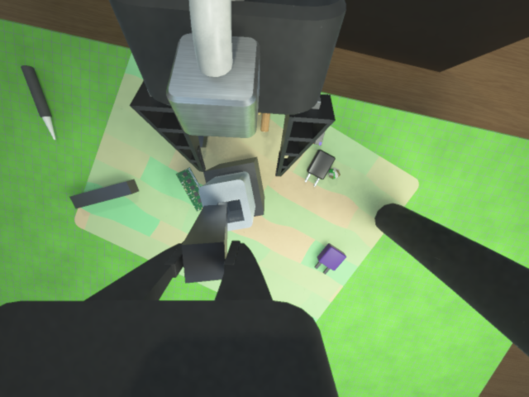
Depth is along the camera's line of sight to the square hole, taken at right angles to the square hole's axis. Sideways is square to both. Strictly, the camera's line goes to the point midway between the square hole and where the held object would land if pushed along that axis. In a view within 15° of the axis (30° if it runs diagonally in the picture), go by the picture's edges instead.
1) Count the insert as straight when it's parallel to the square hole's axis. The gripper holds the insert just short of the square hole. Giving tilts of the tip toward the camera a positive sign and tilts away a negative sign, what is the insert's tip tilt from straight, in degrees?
-9°
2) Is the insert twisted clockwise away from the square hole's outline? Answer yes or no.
Yes
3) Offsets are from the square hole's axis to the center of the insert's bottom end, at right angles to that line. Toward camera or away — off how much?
11.2 mm away from the camera.
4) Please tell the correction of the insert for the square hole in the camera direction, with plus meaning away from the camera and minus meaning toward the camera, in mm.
-11.2 mm
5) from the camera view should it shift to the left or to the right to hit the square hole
to the right
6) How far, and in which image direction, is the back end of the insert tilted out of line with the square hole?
6° to the right
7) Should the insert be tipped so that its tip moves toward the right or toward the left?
Its tip should move toward the right.
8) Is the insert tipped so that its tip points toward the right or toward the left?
Its tip points toward the left.
